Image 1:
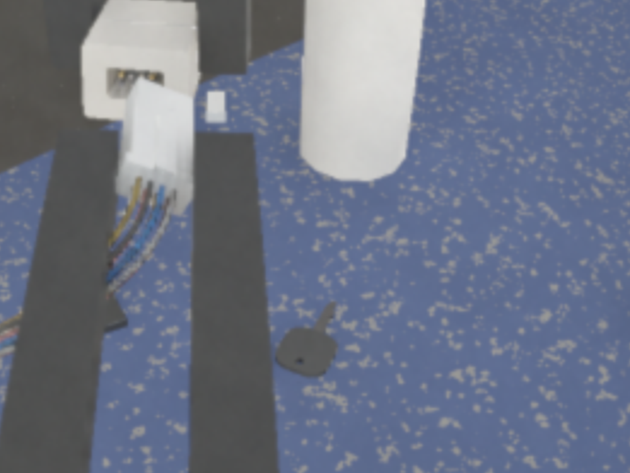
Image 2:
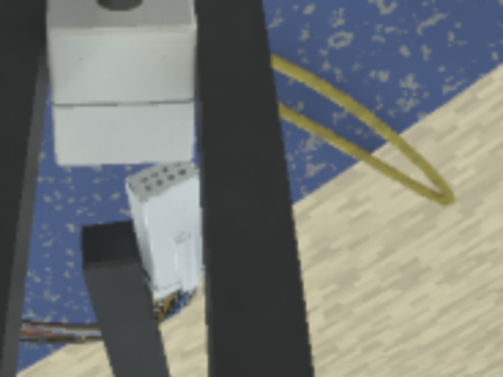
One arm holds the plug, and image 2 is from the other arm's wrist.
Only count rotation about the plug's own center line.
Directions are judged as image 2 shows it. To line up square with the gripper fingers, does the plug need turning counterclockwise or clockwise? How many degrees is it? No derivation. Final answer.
24 degrees clockwise
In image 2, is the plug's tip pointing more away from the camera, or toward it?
toward
